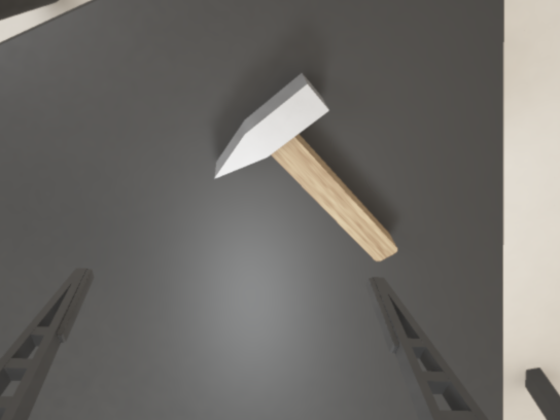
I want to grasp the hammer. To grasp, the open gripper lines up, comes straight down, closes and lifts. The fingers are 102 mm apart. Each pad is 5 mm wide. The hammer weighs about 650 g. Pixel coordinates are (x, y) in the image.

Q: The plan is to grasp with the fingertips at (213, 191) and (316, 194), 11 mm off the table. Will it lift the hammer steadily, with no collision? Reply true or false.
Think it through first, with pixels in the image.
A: Way in: a finger hits the hammer at (319, 200).
Answer: false
